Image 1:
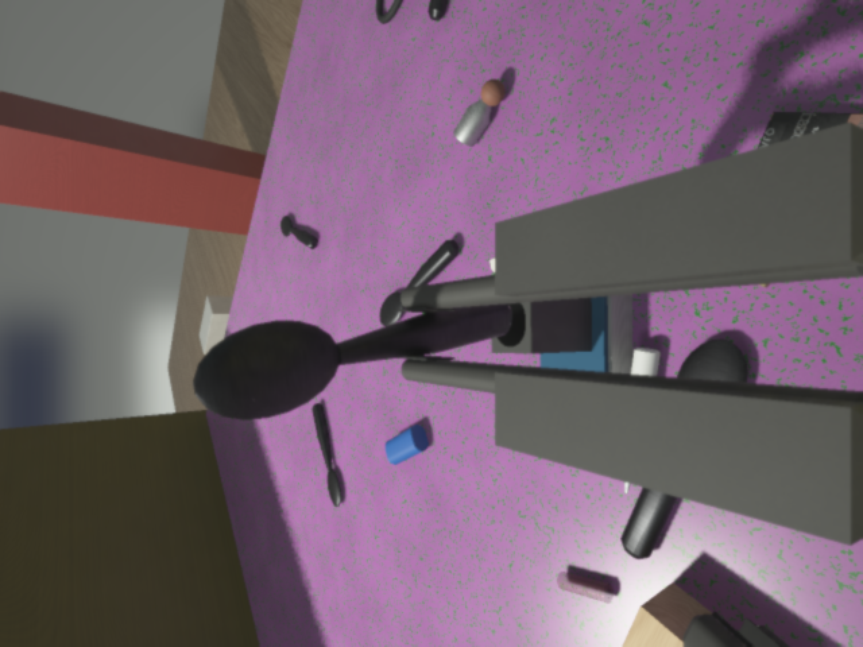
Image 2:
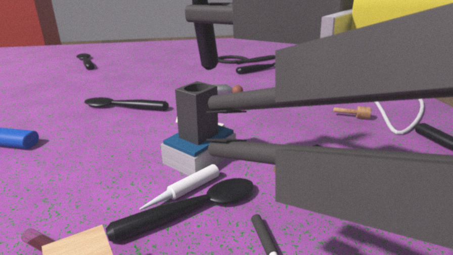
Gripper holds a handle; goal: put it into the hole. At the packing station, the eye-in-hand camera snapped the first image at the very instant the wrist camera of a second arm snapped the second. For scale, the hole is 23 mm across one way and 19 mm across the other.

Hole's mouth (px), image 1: [509, 322]
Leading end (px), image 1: [505, 315]
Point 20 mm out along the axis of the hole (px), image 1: [479, 321]
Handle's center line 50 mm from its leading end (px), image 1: [408, 338]
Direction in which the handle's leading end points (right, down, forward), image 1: [0.78, -0.18, 0.60]
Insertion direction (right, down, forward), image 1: [0.79, 0.00, 0.62]
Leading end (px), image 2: [210, 67]
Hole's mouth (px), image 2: [196, 87]
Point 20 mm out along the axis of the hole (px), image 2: [195, 65]
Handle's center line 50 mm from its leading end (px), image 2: [200, 6]
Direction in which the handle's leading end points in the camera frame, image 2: [0.12, 0.82, 0.56]
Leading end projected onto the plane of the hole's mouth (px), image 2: [211, 90]
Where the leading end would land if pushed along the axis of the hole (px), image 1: [536, 316]
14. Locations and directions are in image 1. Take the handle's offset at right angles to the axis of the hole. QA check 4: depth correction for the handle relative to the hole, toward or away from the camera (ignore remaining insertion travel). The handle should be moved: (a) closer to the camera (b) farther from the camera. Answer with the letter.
b
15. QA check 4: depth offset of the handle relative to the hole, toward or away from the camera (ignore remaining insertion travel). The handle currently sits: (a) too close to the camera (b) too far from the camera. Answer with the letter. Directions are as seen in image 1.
a
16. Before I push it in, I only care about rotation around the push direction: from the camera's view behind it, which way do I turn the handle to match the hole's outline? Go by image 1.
Counterclockwise
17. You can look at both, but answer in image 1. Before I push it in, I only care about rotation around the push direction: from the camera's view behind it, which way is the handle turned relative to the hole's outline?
Clockwise
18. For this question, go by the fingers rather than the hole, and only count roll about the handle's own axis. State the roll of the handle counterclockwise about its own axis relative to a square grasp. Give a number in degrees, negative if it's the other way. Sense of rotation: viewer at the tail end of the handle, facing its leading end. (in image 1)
-9
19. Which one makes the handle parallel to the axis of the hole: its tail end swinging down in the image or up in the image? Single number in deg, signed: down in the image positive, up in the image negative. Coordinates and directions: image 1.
-11
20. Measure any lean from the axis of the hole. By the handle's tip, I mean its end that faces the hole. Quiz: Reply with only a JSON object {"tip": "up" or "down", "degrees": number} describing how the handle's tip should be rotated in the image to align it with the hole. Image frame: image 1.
{"tip": "down", "degrees": 11}
